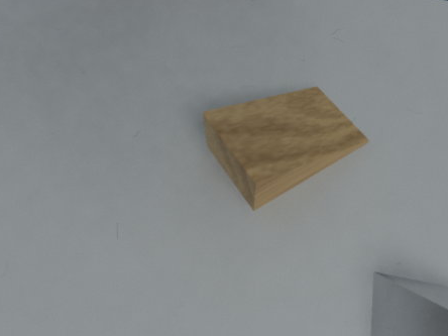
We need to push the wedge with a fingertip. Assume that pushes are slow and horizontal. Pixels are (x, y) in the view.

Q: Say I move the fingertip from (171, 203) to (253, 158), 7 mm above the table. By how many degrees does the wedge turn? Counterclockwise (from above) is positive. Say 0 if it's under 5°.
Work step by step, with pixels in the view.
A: In the view, it goes mostly right.
The center of mass is at (273, 143). Projected to the push's height, it's at (272, 147).
The push's line passes through the center of mass.
Pushing right, through the center of mass, slides it with almost no turn.
Answer: 0
